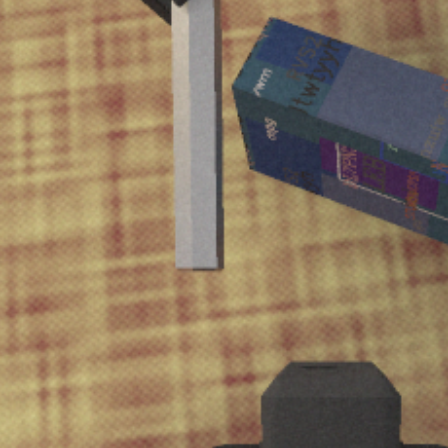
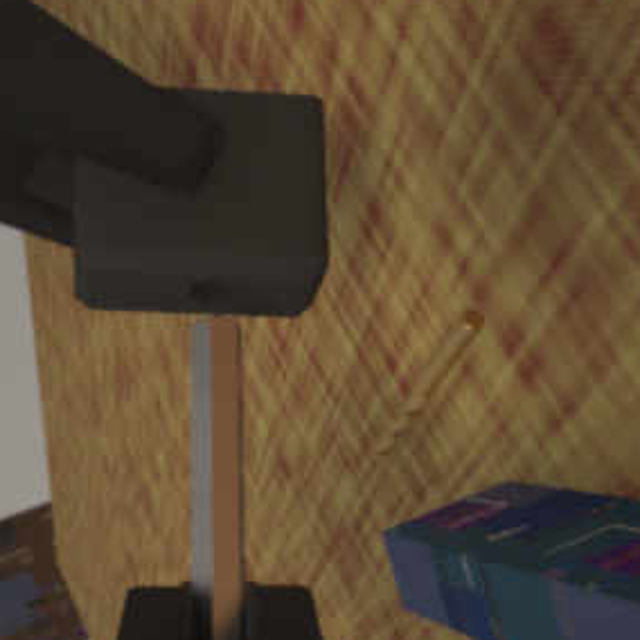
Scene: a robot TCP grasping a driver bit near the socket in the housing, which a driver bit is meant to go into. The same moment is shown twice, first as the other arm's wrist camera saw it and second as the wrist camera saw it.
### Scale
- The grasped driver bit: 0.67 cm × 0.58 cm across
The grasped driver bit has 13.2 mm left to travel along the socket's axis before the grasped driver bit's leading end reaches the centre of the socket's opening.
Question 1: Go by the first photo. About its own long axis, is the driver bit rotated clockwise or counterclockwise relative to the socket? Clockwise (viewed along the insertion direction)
Counterclockwise
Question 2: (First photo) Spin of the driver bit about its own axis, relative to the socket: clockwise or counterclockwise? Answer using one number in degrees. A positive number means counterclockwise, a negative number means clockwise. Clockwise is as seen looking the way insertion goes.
19
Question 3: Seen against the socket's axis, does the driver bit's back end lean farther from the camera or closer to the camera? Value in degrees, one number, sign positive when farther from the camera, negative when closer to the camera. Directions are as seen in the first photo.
0
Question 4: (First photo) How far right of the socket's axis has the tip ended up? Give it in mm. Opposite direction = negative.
-16.7
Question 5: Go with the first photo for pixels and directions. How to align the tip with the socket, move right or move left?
Right
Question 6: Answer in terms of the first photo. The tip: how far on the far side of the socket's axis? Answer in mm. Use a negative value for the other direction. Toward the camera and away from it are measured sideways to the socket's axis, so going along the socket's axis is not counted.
-0.2
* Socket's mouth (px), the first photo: (322, 367)
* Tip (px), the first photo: (200, 271)
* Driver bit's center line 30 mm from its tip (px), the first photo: (197, 43)
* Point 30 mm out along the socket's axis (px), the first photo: (322, 147)
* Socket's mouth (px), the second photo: (212, 291)
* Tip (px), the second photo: (216, 325)
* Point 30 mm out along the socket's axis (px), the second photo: (213, 490)
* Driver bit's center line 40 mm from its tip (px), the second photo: (219, 638)
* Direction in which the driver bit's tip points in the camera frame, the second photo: [0.00, -0.97, 0.25]
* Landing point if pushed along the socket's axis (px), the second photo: (216, 231)
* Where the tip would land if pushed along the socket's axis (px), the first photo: (201, 368)
